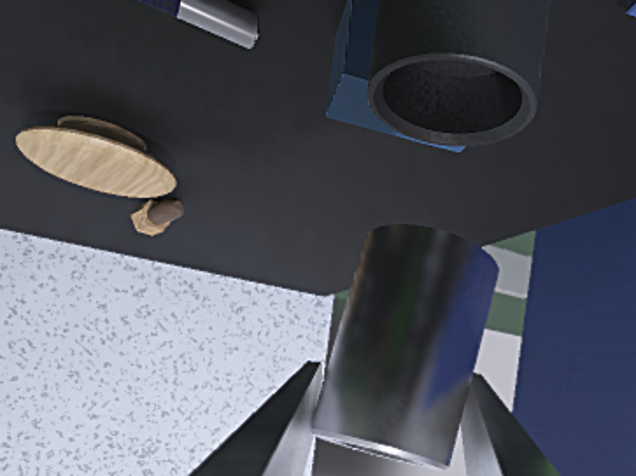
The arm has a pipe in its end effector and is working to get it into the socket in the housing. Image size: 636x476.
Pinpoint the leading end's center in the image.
(430, 259)
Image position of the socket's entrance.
(450, 107)
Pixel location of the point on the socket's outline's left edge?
(381, 100)
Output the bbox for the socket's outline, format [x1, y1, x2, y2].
[381, 65, 521, 140]
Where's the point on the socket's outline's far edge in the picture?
(446, 140)
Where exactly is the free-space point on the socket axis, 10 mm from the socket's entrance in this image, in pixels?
(444, 148)
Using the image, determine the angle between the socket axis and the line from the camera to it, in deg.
62°
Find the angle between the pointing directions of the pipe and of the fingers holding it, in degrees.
57°
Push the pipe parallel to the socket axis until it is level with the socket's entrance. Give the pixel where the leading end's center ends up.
(452, 96)
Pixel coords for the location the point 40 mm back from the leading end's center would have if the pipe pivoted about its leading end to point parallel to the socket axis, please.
(409, 427)
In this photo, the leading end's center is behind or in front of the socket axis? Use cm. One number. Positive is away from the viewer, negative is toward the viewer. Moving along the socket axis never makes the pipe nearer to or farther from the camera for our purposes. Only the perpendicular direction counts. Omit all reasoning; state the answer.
-0.51
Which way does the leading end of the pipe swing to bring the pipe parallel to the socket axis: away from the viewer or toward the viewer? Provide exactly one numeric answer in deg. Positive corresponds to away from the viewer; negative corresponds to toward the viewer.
-8
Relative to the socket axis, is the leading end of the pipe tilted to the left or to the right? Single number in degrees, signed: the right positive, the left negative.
8
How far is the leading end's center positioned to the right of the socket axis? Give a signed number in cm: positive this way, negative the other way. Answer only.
0.01
